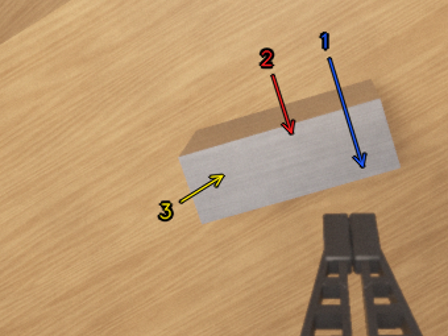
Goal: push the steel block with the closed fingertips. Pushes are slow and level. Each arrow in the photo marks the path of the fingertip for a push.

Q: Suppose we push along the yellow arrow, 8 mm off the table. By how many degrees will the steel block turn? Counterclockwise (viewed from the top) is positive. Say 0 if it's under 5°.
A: 0
